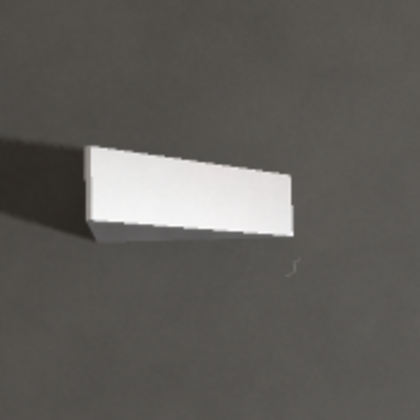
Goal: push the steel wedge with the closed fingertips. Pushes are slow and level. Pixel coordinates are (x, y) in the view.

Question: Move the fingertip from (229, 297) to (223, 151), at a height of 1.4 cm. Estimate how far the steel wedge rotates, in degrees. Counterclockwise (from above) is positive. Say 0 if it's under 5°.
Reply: 53
